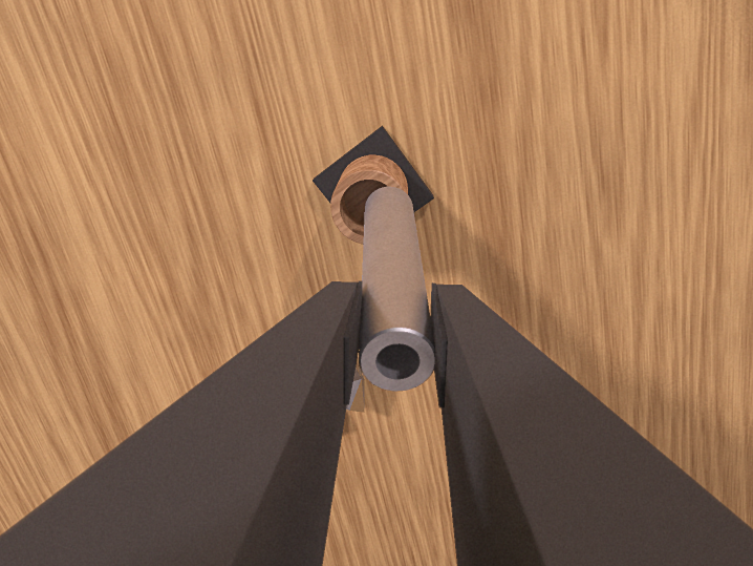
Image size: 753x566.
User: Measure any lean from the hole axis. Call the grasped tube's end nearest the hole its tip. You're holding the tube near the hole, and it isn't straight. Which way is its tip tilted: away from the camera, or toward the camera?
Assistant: toward
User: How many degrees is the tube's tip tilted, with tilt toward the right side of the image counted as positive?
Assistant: -3.7°
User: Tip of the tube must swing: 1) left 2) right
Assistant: 2
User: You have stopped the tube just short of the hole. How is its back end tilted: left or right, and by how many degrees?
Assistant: Right, 3.7°
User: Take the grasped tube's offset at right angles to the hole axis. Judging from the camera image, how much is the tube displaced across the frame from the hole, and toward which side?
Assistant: 6.6 mm toward the right
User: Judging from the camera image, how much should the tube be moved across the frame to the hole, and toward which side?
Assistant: 6.6 mm toward the left
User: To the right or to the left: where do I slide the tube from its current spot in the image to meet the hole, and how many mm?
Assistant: To the left, 6.6 mm
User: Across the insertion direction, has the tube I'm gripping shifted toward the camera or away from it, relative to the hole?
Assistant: It has shifted toward the camera.
